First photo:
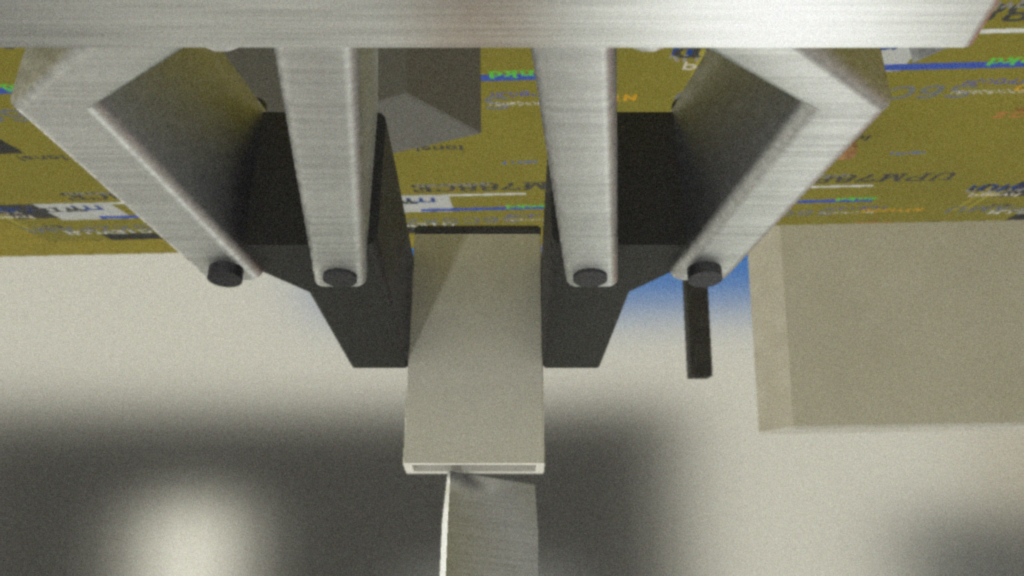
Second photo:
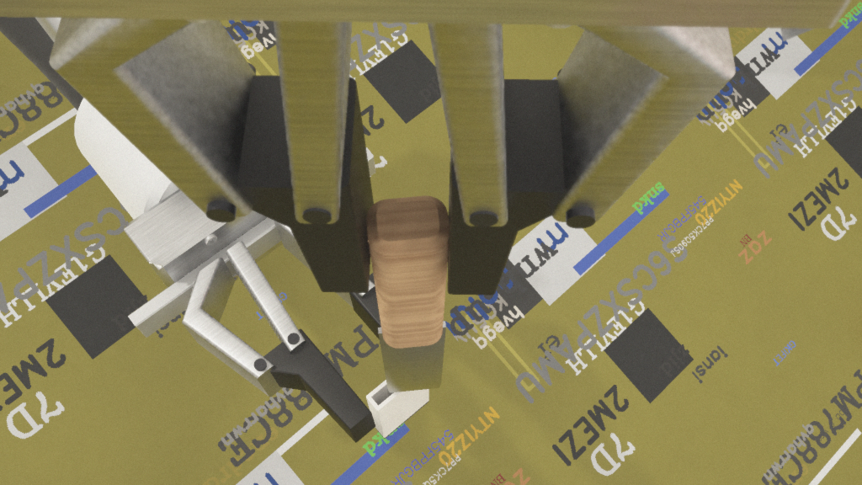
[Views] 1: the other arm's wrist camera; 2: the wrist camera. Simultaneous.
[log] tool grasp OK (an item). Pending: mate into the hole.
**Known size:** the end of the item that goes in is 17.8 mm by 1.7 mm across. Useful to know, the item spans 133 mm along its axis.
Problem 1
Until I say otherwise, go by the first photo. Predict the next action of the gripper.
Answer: Roll the item 35 degrees anticlockwise, as seen from its tail end. Shift the item 3 mm to the left and 6 mm nearer to the camera. Then slide it straight in.

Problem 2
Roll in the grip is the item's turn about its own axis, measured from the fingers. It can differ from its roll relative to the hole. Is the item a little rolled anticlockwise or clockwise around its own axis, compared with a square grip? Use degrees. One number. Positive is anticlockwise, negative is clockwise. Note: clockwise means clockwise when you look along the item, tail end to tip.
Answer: 7
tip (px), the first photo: [492, 478]
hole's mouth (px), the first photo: [474, 468]
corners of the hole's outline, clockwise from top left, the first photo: [411, 465], [535, 465], [535, 471], [414, 471]
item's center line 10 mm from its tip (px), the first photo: [491, 539]
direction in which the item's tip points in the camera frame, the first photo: [0.01, -0.91, 0.40]
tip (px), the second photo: [414, 389]
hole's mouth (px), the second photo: [397, 382]
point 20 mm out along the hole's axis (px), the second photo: [395, 364]
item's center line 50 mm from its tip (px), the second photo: [412, 346]
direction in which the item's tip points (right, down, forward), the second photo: [-0.01, 0.41, 0.91]
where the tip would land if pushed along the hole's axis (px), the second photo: [414, 389]
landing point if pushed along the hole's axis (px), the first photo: [492, 477]
